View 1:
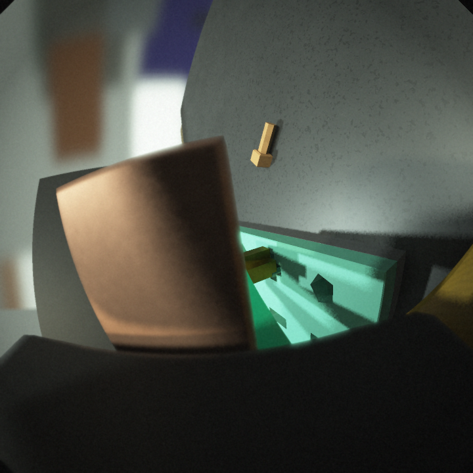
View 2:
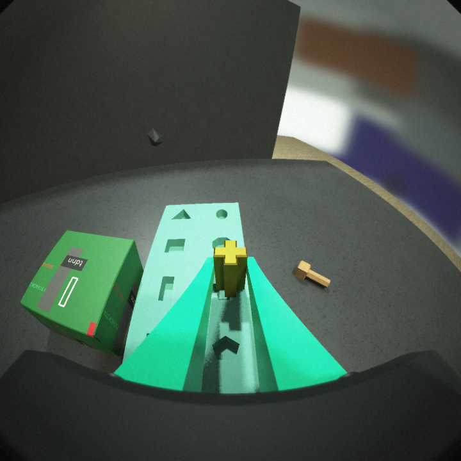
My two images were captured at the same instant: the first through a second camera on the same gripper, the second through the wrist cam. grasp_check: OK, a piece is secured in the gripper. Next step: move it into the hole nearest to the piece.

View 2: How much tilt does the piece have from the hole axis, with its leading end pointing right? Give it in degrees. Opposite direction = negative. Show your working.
Leading end at (230, 286)
30 mm back along its center line: (230, 255)
If it were straight, that would be at (230, 255)
The difference has a component of 0.0 px right
At about 1.87 px/mm, that's 0.0 / 1.87 = 0.0 mm
Its tail end leans asin(0.0 / 30) = 0° that way
Final answer: 0

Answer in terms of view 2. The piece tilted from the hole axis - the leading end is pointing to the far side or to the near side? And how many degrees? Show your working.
If it were straight, the piece would be seen about 33° from end-on
It's seen about 33° from end-on
Its tail end leans 33 - 33 = 0°
Final answer: 0°

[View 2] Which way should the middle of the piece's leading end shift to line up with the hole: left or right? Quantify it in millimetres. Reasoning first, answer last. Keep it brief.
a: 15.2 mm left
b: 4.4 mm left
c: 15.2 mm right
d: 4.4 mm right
Leading end at (230, 286), hole at (223, 287)
Gap along the axis ≈ 1.7 mm
Pushed straight in, it lands at (230, 287)
Its miss has a component of 6.8 px right
Scale that way ≈ 1.53 px/mm
Offset = 6.8 / 1.53 = 4.4 mm
Final answer: b
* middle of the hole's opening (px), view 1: (272, 267)
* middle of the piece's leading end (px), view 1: (268, 261)
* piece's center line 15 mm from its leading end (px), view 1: (246, 268)
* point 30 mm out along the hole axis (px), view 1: (226, 283)
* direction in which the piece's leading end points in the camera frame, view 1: [0.90, -0.25, 0.37]
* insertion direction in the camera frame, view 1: [0.90, -0.25, 0.37]
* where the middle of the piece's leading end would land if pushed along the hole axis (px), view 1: (271, 260)
